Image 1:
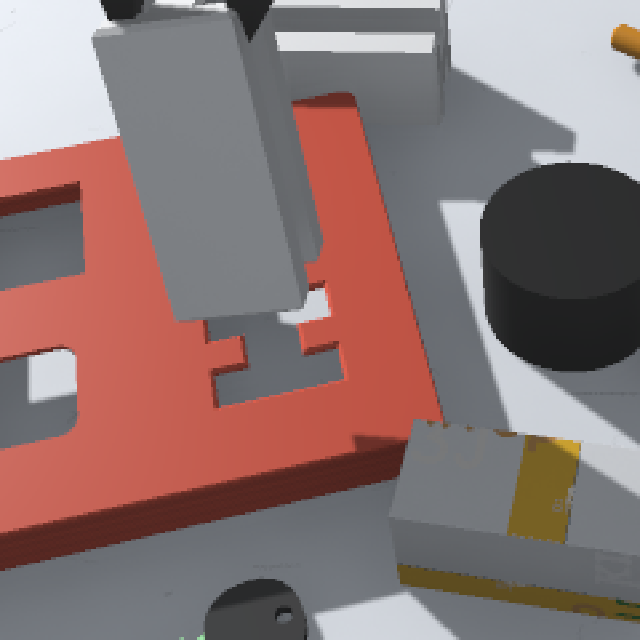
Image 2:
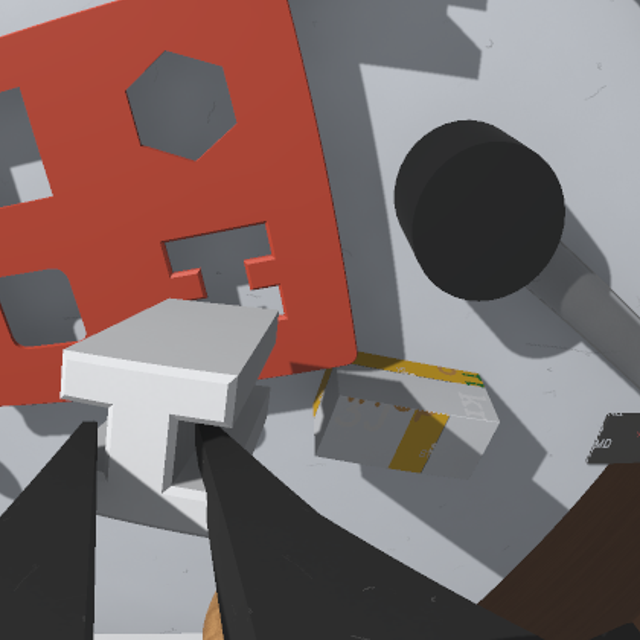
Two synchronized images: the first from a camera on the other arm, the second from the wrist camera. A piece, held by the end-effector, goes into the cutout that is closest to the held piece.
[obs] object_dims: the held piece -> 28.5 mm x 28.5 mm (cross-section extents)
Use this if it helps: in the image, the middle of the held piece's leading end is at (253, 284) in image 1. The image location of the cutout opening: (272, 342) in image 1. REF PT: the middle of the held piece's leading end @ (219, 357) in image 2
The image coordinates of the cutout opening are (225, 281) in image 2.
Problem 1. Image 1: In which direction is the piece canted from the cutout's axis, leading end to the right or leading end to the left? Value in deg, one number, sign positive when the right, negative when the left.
0
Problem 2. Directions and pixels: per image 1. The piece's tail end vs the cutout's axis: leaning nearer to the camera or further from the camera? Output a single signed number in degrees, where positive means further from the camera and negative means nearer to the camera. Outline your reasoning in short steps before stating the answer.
If it were straight, the piece would be seen about 42° from end-on
It's seen about 61° from end-on
Its tail end leans 61 - 42 = 19° further from the camera, so its leading end points nearer to the camera
Answer: 19
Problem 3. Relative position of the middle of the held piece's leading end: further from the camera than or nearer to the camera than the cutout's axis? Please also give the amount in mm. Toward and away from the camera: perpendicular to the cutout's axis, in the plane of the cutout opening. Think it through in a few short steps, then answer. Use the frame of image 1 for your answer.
Image 1: leading end at (253, 284), cutout at (272, 342)
Image 2: leading end at (219, 357), cutout at (225, 281)
Let g be the gap along the axis, d the offset away from image 1's camera, and s the offset to the right in image 1
s ≈ -1.0 mm
In image 1 it looks 13.7 mm out along the axis: 0.63 g + 0.78 d = 13.7
In image 2 it looks 19.8 mm out along the axis: 0.43 g - 0.81 d - 0.39 s = 19.8
Solving: g = 31.0 mm, d = -7.5 mm
Answer: 7.5 mm nearer
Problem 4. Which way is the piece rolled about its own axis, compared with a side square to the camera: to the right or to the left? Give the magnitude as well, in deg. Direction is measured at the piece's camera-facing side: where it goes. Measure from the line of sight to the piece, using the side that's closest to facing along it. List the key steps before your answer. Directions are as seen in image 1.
Across its leading end, its midline runs from (197, 290) to (309, 278)
Square to the camera, that would run from (196, 299) to (309, 269)
So it's rolled about 19° to the left
Answer: 19° left
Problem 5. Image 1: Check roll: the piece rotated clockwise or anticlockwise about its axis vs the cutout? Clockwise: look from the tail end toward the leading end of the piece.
Clockwise
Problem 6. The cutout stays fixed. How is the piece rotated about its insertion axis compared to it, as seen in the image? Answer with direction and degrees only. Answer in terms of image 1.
clockwise 15 degrees
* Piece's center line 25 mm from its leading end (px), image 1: (227, 186)
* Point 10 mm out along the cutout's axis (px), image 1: (266, 316)
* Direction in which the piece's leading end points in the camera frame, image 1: [0.16, 0.88, 0.44]
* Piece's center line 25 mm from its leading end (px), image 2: (197, 382)
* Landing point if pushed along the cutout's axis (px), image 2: (228, 303)
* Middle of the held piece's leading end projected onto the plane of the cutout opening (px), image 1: (274, 367)
